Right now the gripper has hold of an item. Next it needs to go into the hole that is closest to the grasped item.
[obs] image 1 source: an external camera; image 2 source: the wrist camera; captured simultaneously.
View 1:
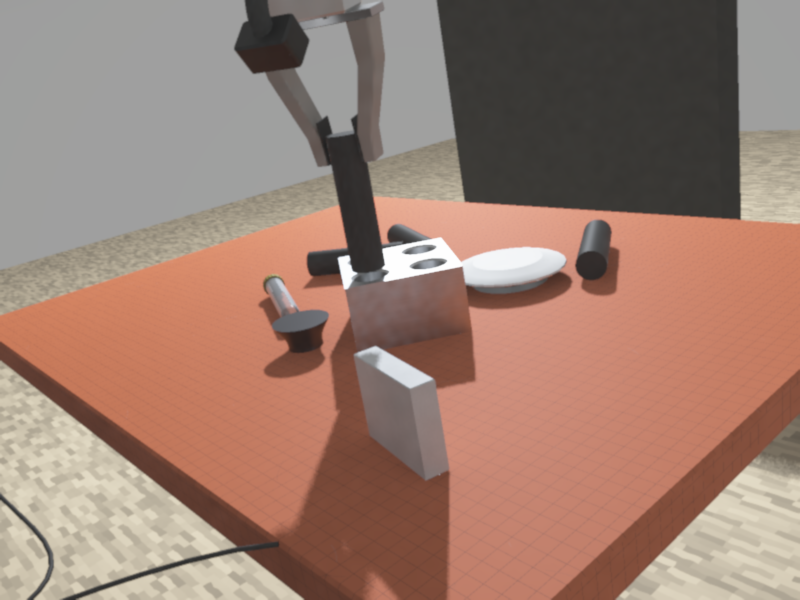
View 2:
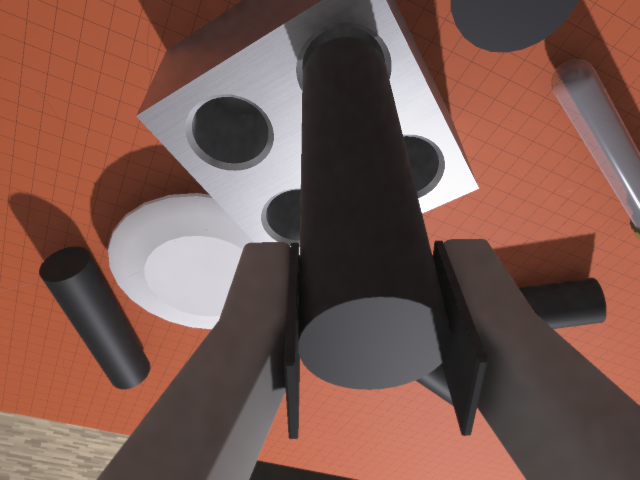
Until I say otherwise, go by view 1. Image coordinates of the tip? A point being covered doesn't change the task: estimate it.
x=368, y=267
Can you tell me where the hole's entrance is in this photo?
x=370, y=275
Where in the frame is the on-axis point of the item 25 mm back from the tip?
x=363, y=237
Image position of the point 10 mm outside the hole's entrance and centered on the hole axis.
x=368, y=263
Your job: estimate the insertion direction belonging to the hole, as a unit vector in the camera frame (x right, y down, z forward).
[0.16, 0.93, 0.32]
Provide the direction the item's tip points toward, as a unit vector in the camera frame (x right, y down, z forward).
[0.16, 0.93, 0.32]
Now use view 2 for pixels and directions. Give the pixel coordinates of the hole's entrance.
x=343, y=70
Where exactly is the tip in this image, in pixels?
x=344, y=78
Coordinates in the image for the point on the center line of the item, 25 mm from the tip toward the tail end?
x=349, y=118
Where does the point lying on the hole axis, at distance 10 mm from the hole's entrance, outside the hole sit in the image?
x=345, y=84
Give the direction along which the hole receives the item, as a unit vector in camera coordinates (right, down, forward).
[-0.02, -0.68, 0.74]
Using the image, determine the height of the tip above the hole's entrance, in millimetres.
6.4
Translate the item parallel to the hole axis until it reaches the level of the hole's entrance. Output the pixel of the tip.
x=343, y=70
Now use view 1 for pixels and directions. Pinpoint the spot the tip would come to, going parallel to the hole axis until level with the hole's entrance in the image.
x=370, y=275
